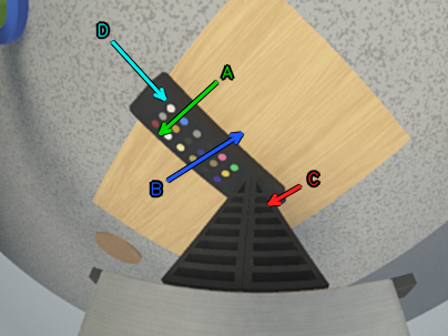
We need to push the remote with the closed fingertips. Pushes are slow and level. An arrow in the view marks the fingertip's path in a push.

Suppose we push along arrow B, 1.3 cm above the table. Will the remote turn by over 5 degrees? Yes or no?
Yes
